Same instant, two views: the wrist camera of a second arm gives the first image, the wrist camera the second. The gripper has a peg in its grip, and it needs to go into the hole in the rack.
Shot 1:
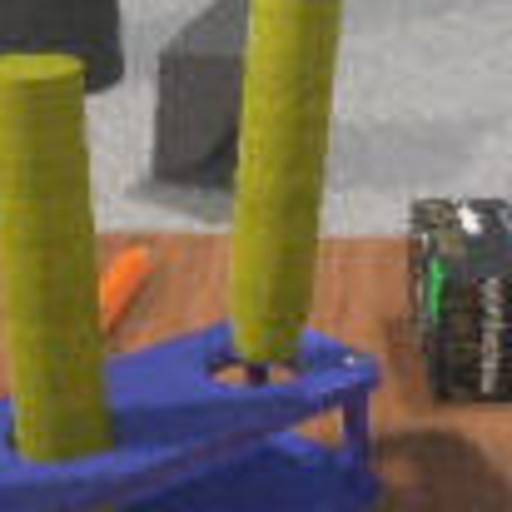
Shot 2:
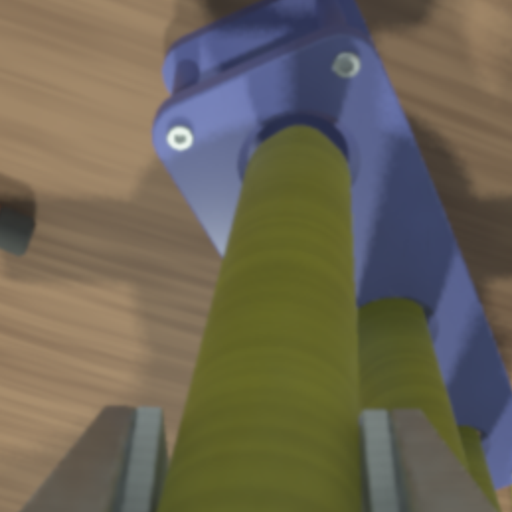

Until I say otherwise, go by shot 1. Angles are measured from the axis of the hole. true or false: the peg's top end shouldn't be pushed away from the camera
true
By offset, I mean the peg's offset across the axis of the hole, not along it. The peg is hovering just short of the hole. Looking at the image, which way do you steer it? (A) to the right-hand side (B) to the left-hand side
B
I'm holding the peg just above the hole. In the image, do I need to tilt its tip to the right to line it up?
Yes
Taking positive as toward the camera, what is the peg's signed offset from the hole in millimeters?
-0.7 mm
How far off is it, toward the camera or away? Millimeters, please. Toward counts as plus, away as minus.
-0.7 mm
